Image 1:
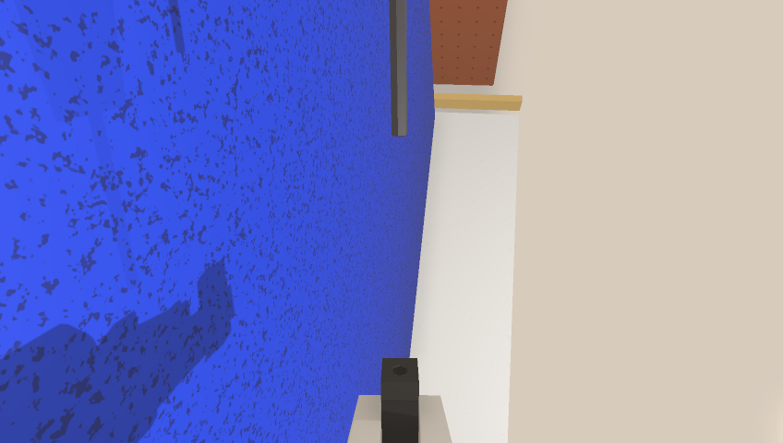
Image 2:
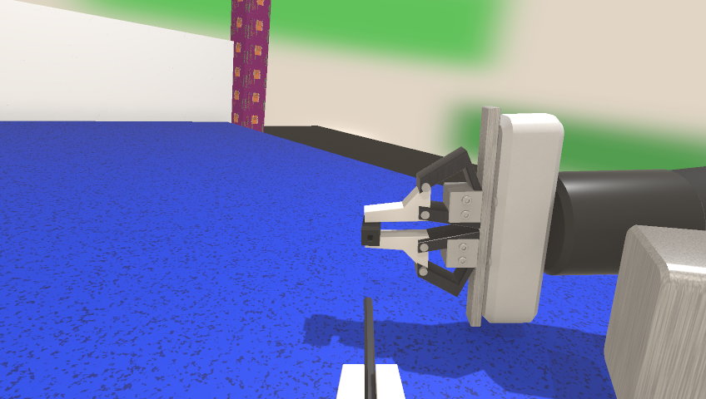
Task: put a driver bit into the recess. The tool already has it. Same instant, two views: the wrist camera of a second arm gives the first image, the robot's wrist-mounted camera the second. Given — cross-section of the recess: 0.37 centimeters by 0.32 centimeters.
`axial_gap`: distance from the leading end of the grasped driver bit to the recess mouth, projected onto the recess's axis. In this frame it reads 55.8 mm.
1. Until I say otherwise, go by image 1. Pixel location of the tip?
(399, 135)

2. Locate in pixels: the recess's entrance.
(399, 369)

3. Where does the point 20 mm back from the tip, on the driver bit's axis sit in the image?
(398, 24)

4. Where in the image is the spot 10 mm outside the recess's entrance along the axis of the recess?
(399, 333)

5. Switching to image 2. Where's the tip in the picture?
(368, 300)

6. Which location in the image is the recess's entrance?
(370, 238)

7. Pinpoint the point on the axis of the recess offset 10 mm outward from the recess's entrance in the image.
(369, 246)

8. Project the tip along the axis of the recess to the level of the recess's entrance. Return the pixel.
(374, 238)

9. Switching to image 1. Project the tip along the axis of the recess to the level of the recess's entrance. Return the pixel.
(400, 375)

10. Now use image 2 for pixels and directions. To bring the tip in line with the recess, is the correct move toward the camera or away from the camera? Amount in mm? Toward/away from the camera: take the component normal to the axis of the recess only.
Away, 0.3 mm

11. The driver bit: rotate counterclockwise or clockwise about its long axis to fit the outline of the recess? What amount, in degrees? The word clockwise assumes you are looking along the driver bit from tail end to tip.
Unclear from this view: somewhere between 12.0 degrees clockwise and 16.0 degrees counterclockwise. I'd look again from closer, or from another side.

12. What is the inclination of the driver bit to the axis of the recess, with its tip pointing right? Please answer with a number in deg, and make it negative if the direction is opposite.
-4.0

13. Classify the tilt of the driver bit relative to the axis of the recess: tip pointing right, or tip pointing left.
Left
